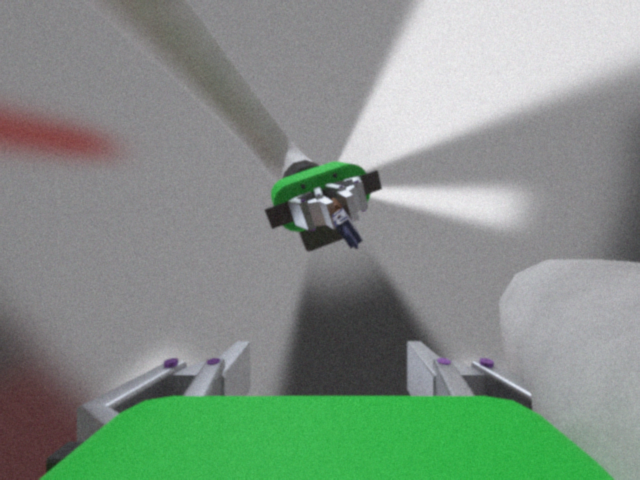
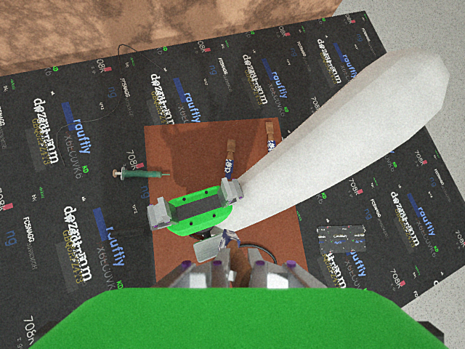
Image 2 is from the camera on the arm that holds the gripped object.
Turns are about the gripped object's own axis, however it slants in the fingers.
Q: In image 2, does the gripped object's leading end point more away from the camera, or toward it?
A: away
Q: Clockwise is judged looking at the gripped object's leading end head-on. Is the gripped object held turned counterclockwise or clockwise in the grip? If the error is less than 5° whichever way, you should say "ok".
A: counterclockwise
